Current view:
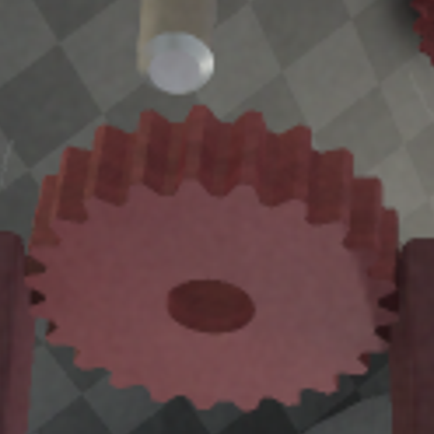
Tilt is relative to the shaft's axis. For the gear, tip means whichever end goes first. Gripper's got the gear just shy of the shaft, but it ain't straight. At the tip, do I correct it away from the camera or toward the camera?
Away
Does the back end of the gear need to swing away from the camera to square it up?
No
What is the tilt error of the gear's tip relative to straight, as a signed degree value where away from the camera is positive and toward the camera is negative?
-6°
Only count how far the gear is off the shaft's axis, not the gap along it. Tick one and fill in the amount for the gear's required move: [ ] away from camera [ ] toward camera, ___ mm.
Toward camera, 1.3 mm
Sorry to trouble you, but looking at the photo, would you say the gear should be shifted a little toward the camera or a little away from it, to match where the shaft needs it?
toward
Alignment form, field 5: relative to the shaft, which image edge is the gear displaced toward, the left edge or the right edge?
Right edge
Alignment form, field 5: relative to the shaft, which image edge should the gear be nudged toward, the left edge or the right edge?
Left edge
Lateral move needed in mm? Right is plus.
-4.3 mm
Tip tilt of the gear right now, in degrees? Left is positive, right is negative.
-4°
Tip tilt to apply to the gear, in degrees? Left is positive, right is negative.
+4°
